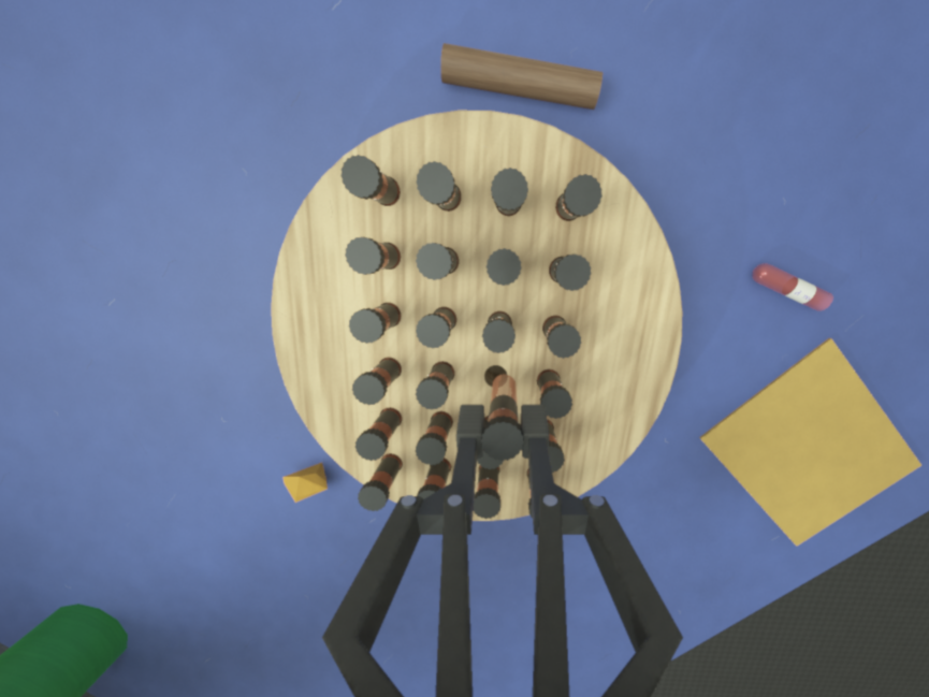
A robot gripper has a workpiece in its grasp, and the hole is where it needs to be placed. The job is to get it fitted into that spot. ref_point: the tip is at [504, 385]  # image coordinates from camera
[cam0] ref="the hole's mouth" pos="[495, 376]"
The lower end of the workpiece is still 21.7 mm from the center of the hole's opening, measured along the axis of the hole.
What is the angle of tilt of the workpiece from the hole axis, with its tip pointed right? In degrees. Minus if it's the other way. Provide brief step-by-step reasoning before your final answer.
Tip at [504, 385]
50 mm back along its center line: [503, 416]
If it were straight, that would be at [504, 417]
The difference has a component of 1.0 px left
At about 2.18 px/mm, that's 1.0 / 2.18 = 0.5 mm
Its rear end leans asin(0.5 / 50) = 1° that way, so its tip points right
Final answer: 1
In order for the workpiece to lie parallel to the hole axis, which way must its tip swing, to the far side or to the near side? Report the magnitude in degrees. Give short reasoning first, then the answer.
If it were straight, the workpiece would be seen about 17° from end-on
It's seen about 17° from end-on
Its rear end leans 17 - 17 = 0°
Final answer: 0°
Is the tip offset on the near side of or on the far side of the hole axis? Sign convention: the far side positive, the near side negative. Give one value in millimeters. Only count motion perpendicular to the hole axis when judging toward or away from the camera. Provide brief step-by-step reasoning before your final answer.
Tip at [504, 385], hole at [495, 376]
Gap along the axis ≈ 21.7 mm
Pushed straight in, it lands at [504, 375]
Its miss has a component of 1.9 px to the near side
Scale that way ≈ 1.54 px/mm
Offset = 1.9 / 1.54 = 1.2 mm
Final answer: -1.2
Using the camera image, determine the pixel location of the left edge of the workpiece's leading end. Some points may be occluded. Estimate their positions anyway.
[493, 384]
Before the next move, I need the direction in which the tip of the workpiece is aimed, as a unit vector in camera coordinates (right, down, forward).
[0.01, -0.33, 0.94]
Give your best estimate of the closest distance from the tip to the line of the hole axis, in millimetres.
5.4
